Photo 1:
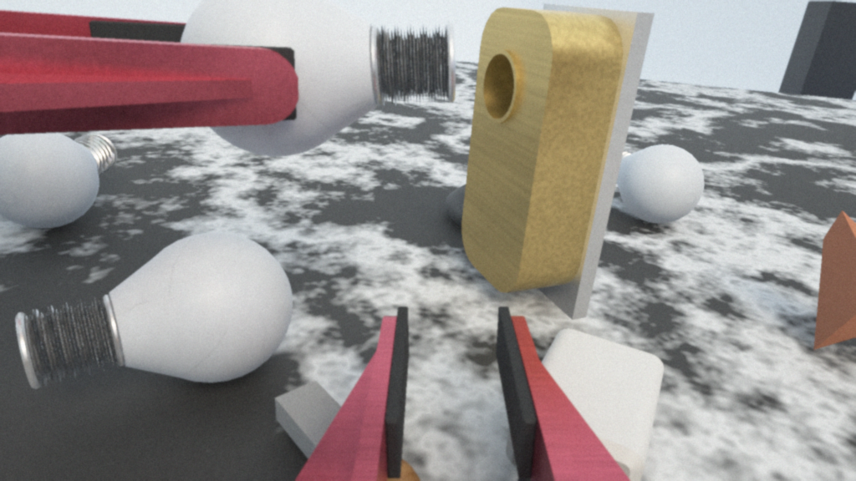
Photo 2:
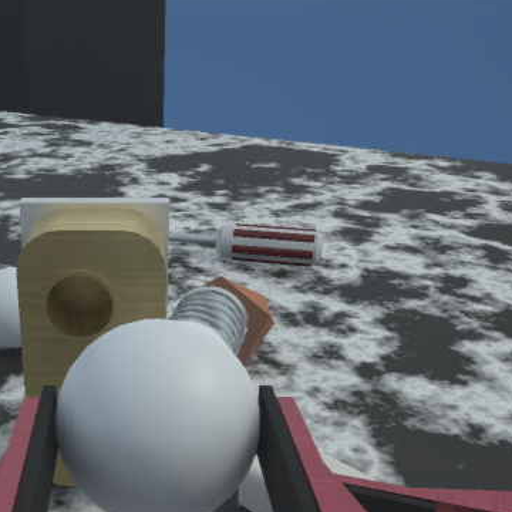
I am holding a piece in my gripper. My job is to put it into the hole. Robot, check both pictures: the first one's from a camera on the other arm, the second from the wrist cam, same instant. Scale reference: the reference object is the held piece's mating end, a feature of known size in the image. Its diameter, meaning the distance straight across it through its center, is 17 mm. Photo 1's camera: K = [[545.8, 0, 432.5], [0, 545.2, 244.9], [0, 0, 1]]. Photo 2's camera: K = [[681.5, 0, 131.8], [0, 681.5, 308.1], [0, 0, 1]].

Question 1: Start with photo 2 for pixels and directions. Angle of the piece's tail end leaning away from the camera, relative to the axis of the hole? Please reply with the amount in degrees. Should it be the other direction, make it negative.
6
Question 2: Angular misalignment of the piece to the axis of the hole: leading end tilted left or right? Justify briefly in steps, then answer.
Leading end at (213, 317)
50 mm back along its center line: (134, 462)
If it were straight, that would be at (247, 447)
The difference has a component of 111.1 px left
At about 6.17 px/mm, that's 111.1 / 6.17 = 18.0 mm
Its tail end leans asin(18.0 / 50) = 21° that way, so its leading end points right
So: right
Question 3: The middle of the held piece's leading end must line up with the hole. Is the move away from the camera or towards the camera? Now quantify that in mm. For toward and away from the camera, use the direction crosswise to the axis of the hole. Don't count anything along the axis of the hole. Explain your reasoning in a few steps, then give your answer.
Photo 2: leading end at (213, 317), hole at (79, 307)
Photo 1: leading end at (453, 63), hole at (497, 86)
Let g be the gap along the axis, d the offset away from photo 2's camera, and s the offset to the right in photo 2
s ≈ 32.8 mm
In photo 2 it looks -2.9 mm out along the axis: 0.4 g + 0.89 d - 0.2 s = -2.9
In photo 1 it looks 9.6 mm out along the axis: 0.88 g + 0.07 d - 0.48 s = 9.6
Solving: g = 29.5 mm, d = -9.2 mm
So: away, 9.2 mm
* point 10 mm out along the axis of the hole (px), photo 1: (466, 86)
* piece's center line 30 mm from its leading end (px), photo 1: (313, 68)
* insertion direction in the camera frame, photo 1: [0.93, -0.10, 0.37]
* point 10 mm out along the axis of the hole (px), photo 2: (76, 322)
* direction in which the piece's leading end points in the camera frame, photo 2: [0.36, -0.47, 0.81]
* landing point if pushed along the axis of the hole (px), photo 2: (201, 271)
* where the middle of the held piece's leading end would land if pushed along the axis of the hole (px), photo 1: (569, 66)
